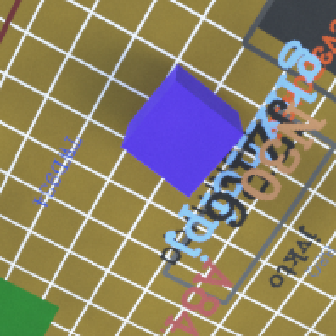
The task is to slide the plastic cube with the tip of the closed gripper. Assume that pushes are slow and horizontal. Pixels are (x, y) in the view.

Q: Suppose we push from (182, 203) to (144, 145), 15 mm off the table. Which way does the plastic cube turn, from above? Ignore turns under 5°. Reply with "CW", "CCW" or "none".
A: CW

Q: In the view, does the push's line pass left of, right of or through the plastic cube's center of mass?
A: Left of it

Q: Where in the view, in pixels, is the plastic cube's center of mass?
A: (182, 128)

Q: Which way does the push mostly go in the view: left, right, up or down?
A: up
